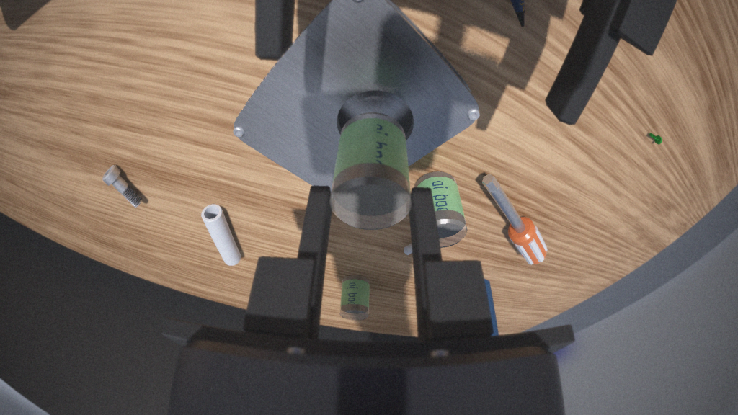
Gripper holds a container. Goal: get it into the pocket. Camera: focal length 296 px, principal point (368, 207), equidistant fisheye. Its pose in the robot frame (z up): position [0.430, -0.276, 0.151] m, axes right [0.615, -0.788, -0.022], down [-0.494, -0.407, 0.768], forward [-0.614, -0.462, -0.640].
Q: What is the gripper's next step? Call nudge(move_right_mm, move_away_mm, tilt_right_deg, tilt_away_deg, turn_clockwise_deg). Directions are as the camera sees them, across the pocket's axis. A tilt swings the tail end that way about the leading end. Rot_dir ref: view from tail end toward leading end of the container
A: nudge(1.1, -0.2, 0, -1, 0)
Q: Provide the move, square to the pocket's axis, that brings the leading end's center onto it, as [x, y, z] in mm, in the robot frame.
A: [0.8, -0.8, 0.0]
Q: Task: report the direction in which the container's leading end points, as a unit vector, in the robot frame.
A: [0.01, 0.00, -1.00]
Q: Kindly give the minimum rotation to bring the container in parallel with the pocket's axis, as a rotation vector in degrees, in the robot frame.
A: [0, 1, 0]
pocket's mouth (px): (375, 124)
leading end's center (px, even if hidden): (372, 137)
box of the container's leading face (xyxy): [344, 113, 401, 158]
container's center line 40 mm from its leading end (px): (370, 198)
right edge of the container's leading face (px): (400, 137)
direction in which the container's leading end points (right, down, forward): [0.03, -0.78, 0.63]
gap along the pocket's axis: 11.3 mm
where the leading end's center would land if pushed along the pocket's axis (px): (373, 124)
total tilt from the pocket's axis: 0.8 degrees
